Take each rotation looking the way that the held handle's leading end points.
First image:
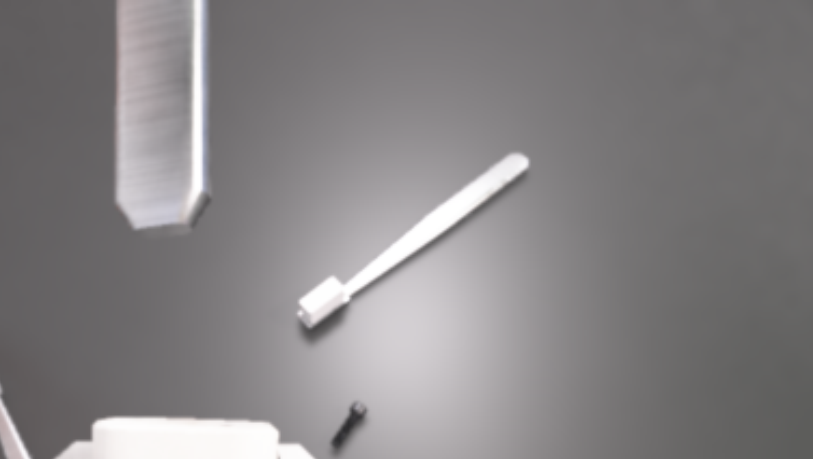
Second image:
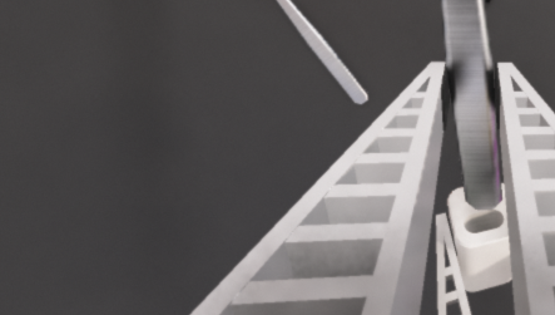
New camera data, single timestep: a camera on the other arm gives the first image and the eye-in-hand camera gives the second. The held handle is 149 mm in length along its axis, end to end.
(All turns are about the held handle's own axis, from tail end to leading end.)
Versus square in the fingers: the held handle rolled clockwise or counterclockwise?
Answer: clockwise
